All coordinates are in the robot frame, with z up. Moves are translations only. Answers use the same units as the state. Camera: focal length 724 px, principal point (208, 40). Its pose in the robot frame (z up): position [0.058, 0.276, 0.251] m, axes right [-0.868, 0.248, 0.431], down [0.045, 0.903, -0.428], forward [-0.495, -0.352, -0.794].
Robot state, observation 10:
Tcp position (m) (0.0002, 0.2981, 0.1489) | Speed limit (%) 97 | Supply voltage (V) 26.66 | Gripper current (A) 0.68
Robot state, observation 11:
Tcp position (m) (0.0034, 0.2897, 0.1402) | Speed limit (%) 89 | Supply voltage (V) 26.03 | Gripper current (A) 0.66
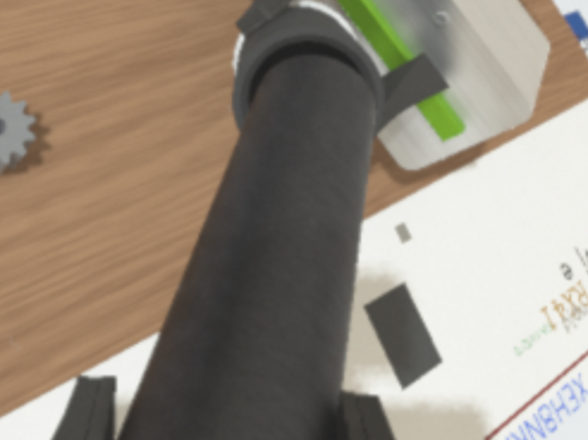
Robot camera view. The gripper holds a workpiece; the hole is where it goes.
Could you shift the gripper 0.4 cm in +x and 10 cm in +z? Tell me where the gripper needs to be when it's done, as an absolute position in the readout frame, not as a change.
(0.0074, 0.2897, 0.2402)

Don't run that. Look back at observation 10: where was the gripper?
(0.0002, 0.2981, 0.1489)

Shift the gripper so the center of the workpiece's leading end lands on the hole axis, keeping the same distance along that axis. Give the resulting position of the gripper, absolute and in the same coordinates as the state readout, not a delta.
(0.0046, 0.2891, 0.1397)
